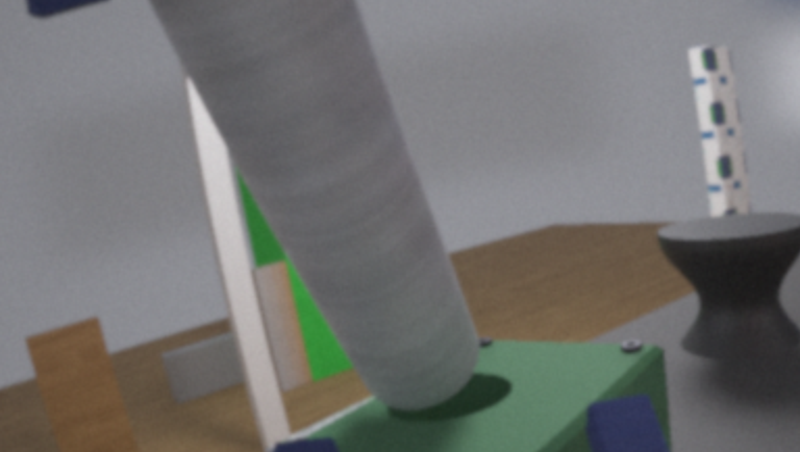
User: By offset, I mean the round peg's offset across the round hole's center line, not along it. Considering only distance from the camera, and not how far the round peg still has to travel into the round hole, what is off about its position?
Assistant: It is too far from the camera

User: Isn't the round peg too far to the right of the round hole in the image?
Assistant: No

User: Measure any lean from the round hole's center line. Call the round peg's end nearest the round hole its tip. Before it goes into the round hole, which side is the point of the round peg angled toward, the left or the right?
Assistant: It's angled toward the right.

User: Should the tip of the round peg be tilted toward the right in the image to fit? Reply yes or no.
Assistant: no

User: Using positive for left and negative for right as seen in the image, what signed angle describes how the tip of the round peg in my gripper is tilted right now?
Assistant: -9°

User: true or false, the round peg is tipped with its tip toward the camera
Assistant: false

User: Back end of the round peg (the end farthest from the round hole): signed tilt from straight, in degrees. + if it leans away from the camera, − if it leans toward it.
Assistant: -35°
